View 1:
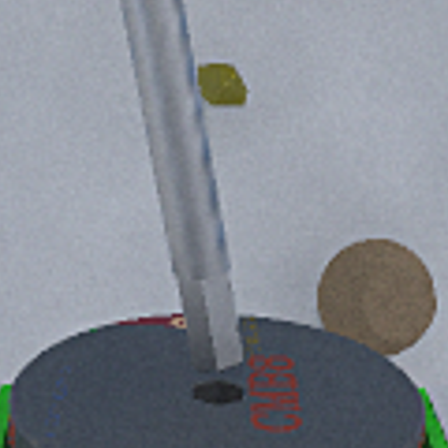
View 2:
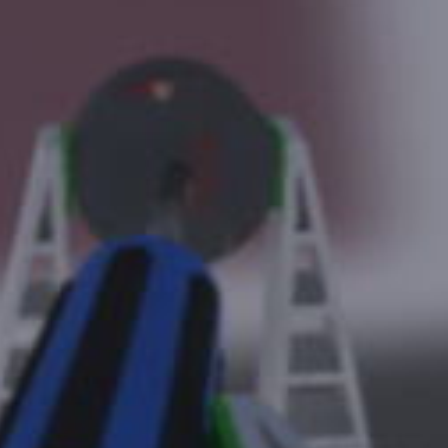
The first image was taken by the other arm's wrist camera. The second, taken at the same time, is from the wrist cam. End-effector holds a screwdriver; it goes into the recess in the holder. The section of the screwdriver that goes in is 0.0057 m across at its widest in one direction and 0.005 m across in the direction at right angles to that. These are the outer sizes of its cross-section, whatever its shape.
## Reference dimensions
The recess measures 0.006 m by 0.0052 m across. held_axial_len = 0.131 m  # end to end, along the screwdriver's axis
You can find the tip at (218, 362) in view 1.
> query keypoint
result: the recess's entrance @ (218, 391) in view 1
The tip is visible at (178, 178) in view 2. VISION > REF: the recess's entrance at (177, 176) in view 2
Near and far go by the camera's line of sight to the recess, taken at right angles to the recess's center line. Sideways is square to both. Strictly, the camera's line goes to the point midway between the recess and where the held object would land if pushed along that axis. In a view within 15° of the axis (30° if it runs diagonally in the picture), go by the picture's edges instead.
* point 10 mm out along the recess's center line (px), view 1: (221, 299)
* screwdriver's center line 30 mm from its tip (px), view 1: (164, 70)
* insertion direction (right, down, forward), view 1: [-0.01, 0.94, 0.34]
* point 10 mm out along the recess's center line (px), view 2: (183, 192)
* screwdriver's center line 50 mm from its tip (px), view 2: (154, 272)
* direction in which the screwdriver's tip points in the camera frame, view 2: [0.20, -0.40, 0.89]
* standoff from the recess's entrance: 3 mm
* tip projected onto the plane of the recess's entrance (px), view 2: (177, 173)
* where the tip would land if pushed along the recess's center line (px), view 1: (217, 389)

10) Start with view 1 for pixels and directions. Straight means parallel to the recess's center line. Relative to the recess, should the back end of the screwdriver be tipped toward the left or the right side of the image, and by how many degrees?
Toward the right side, 11.4 degrees

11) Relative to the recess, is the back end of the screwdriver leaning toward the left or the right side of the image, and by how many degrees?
Toward the left side, 11.4 degrees

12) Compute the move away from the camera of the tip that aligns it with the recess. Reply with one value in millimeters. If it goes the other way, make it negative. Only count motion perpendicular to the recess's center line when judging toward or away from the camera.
-1

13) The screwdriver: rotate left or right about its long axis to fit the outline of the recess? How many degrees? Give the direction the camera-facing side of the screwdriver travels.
Can't tell exactly from this view: somewhere between 4.0° left and 27.0° right. I'd look again from closer, or from another side.

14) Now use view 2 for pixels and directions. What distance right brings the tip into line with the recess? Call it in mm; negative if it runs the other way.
0

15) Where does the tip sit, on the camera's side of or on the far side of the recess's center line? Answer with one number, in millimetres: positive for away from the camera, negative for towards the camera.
0
